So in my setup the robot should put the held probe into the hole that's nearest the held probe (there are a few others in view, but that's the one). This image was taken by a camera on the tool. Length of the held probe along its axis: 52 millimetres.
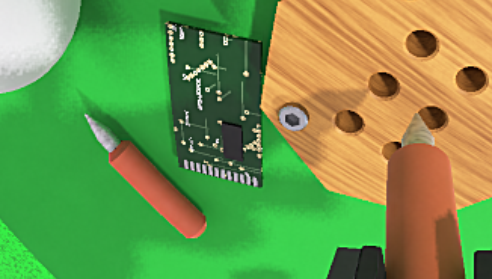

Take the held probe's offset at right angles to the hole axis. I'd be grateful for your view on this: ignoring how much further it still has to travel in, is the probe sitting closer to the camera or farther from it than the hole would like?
farther
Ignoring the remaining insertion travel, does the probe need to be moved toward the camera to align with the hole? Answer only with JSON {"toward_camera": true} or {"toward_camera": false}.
{"toward_camera": true}
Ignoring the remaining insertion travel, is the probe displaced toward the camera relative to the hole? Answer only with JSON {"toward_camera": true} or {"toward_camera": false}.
{"toward_camera": false}
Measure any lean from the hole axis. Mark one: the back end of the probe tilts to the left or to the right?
right
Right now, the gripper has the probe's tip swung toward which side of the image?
Left
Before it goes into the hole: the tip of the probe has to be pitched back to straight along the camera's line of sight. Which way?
Toward the lens
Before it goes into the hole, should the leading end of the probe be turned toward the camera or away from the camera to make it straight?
toward
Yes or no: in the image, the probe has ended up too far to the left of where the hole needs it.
No
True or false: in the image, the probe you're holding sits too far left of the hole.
False
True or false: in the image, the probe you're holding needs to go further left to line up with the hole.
True
